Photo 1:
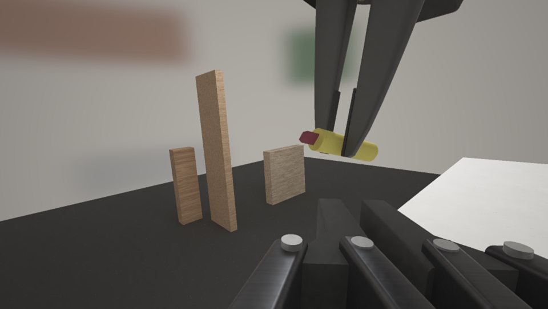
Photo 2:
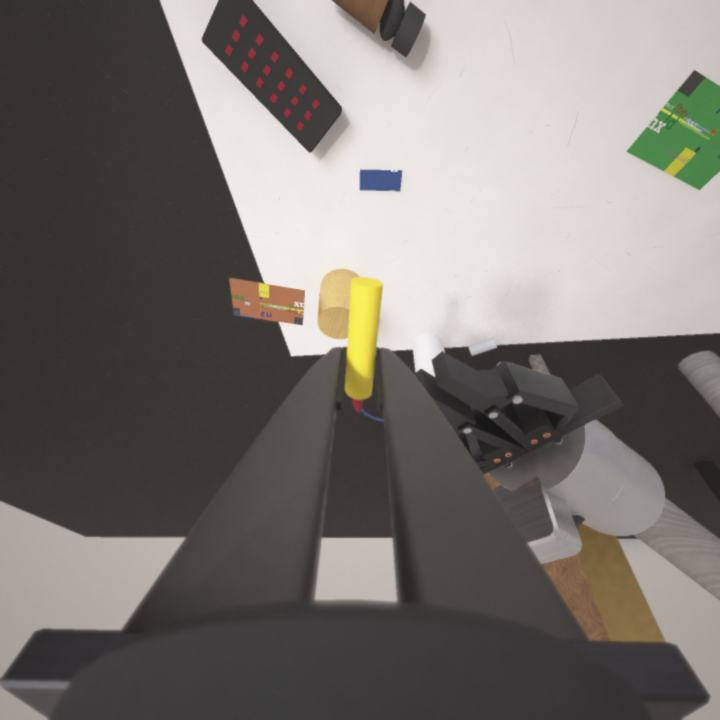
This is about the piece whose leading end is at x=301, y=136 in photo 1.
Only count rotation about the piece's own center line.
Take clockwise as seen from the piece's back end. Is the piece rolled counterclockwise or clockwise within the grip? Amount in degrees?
28.3° counterclockwise
